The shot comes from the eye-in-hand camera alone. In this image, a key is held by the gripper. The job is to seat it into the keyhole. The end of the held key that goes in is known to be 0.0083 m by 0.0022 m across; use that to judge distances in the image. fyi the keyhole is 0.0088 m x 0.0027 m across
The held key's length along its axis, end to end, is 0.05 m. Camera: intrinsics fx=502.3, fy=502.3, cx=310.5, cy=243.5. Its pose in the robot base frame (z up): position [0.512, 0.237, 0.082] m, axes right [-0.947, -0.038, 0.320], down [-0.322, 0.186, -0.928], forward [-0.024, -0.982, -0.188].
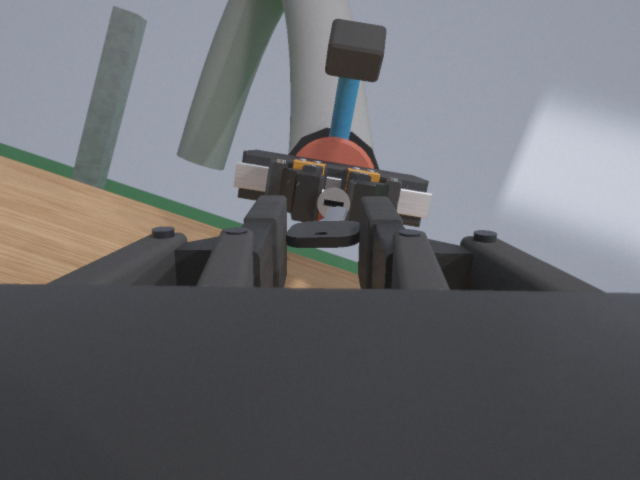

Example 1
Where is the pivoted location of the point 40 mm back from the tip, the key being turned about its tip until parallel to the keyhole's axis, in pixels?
(338, 226)
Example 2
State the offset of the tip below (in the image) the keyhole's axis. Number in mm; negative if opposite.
-1
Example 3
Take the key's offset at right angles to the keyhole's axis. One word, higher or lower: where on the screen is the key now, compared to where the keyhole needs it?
higher
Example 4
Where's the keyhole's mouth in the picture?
(333, 203)
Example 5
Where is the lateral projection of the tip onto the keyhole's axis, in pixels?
(334, 212)
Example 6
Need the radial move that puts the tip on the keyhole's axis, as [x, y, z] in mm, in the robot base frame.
[0.5, 0.0, -1.4]
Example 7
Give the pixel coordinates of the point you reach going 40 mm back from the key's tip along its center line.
(323, 234)
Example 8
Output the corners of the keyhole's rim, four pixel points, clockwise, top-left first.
(324, 199), (344, 202), (343, 208), (323, 205)
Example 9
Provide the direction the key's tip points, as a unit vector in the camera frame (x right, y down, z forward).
[0.15, -0.26, 0.95]
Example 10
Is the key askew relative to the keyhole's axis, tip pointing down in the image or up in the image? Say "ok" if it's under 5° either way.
ok
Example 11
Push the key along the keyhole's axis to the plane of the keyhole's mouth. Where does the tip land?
(335, 201)
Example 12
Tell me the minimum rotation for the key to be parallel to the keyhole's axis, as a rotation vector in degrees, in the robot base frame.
[6, 0, 5]
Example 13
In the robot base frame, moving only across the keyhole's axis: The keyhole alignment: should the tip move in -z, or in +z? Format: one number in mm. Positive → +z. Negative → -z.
-1
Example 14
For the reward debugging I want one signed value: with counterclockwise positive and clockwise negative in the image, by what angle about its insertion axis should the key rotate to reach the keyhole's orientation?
-12°
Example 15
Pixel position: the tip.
(336, 209)
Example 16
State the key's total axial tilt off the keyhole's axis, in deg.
8°
